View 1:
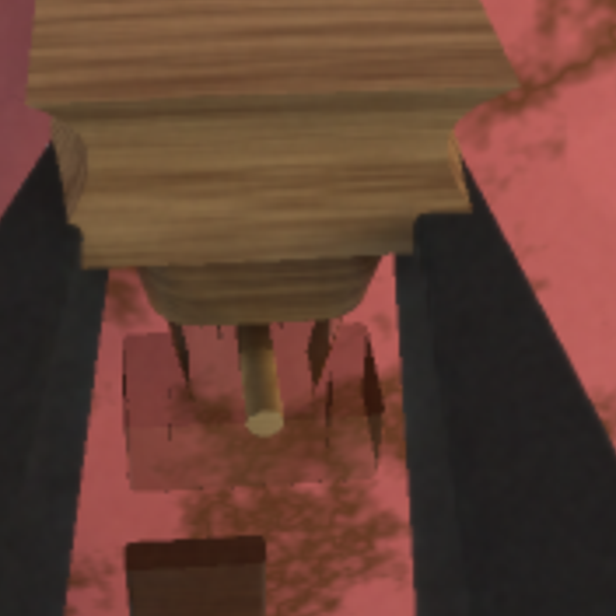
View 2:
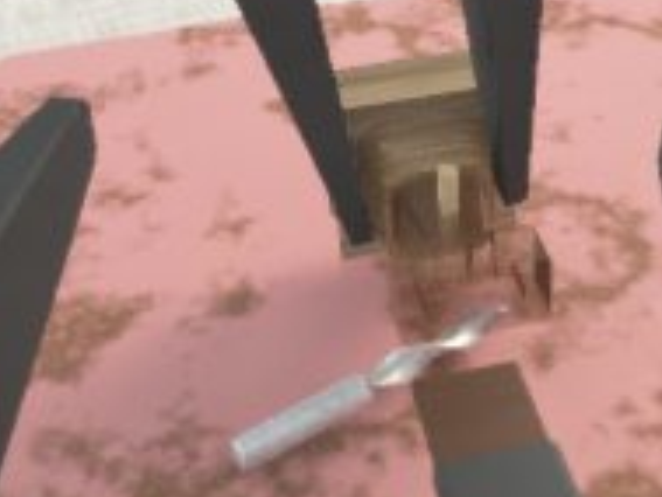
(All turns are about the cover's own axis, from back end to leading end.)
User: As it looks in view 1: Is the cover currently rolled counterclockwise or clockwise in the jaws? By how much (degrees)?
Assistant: 6.4 degrees counterclockwise

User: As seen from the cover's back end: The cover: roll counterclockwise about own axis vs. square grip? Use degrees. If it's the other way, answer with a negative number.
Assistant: 6.4

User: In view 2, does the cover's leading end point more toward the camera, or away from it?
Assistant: Toward

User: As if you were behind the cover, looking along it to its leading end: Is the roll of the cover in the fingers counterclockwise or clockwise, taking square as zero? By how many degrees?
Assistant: 6.4 degrees counterclockwise

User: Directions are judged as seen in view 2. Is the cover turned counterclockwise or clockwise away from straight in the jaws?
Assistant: Clockwise
